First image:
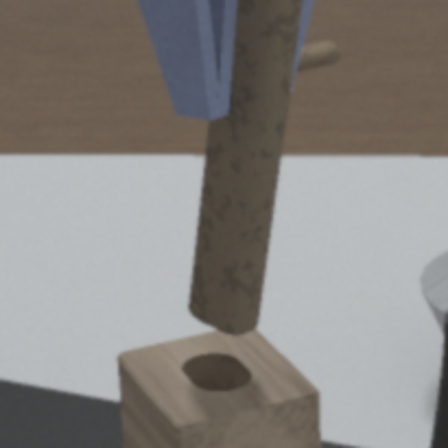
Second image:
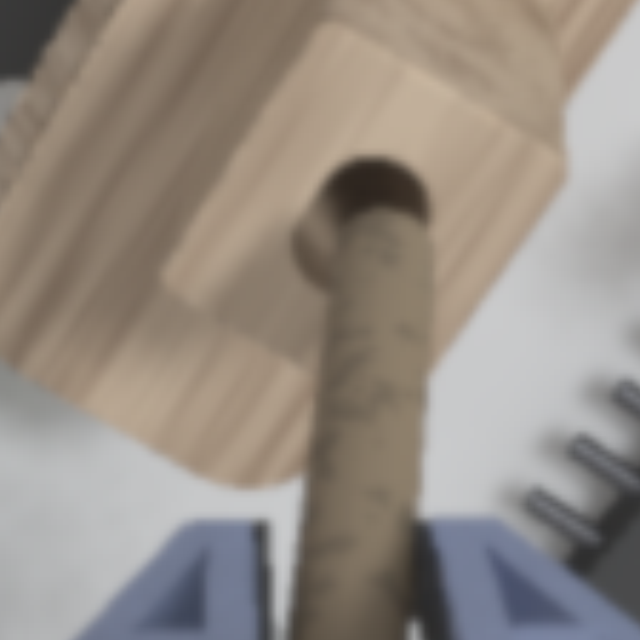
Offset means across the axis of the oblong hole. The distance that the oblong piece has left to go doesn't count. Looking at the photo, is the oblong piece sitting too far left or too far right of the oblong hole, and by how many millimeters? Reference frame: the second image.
Too far right, 2.0 mm
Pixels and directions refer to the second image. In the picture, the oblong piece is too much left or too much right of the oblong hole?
Too much right
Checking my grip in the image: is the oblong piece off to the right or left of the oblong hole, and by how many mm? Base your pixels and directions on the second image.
Right, 2.0 mm
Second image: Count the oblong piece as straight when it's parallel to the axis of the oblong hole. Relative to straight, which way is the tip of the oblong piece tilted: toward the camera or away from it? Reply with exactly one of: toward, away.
toward
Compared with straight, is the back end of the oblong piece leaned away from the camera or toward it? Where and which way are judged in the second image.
Away from the camera
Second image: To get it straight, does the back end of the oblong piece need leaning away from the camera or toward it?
Toward the camera
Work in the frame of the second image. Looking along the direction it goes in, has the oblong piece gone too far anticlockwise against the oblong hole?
Yes
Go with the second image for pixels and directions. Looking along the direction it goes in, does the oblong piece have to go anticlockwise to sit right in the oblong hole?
No
